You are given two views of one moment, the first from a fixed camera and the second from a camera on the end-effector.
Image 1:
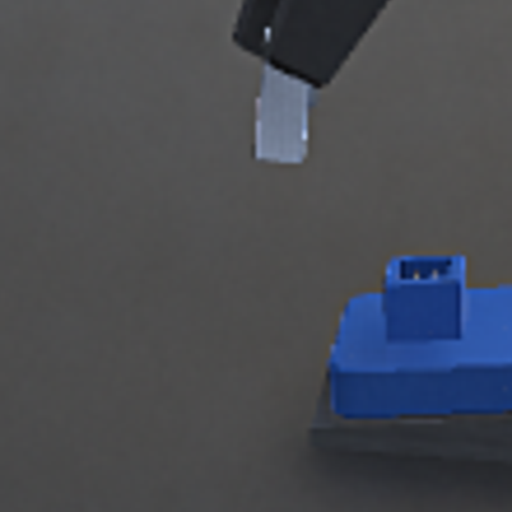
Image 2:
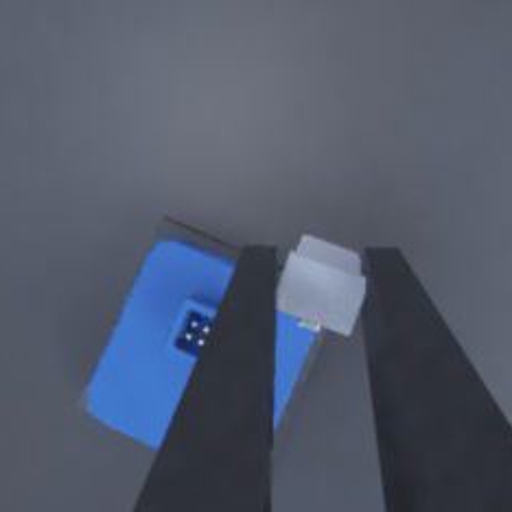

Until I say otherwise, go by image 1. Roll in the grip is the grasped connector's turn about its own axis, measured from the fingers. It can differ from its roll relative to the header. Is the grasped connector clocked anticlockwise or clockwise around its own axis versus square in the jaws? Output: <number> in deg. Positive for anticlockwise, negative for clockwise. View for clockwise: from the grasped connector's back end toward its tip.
-18.4

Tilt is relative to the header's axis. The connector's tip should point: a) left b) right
b

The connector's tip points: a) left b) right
a

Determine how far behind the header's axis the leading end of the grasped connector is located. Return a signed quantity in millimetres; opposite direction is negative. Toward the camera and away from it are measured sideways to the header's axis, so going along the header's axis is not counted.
+19

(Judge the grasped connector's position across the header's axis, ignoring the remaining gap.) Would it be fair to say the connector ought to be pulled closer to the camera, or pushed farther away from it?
pulled
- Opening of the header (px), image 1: (424, 268)
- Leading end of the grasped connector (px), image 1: (279, 153)
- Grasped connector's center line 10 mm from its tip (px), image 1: (285, 98)
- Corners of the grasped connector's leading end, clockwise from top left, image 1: (256, 143), (305, 148), (302, 164), (253, 159)
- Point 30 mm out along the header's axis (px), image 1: (412, 99)
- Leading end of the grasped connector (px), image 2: (324, 264)
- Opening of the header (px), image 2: (204, 338)
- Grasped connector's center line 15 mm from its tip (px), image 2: (321, 284)
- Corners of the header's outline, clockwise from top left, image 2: (188, 307), (237, 330), (220, 368), (171, 346)
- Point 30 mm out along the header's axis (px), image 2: (170, 370)
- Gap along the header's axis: 17 mm
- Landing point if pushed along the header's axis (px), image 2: (322, 260)
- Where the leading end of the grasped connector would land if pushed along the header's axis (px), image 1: (286, 246)

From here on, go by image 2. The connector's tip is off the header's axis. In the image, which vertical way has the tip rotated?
Up

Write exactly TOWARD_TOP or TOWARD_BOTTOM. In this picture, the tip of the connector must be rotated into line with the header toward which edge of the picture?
TOWARD_BOTTOM
